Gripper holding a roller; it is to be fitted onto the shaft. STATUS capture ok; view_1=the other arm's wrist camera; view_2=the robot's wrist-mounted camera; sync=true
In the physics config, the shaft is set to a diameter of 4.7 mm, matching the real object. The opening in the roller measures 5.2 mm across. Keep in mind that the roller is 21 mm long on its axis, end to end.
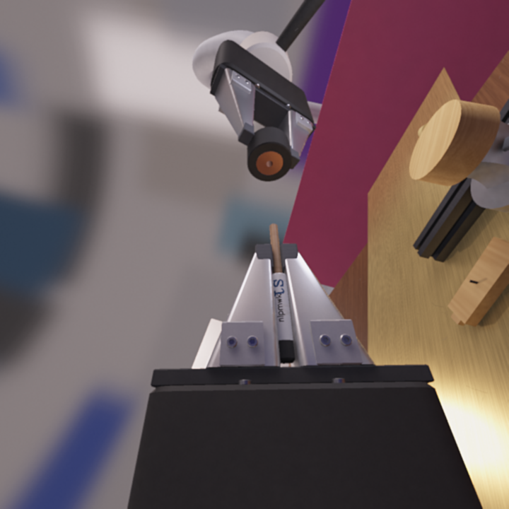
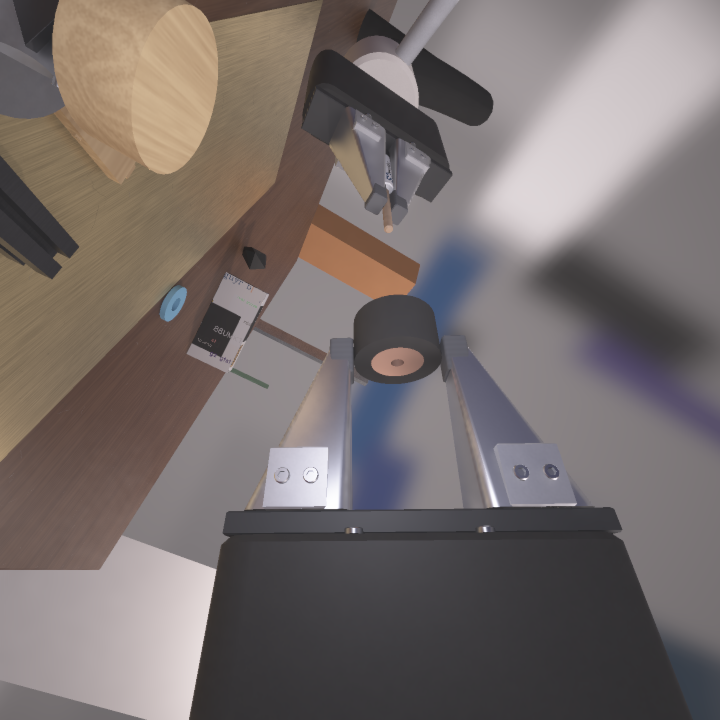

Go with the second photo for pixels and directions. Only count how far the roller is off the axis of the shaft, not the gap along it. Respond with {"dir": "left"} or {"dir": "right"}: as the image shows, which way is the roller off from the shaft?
{"dir": "left"}
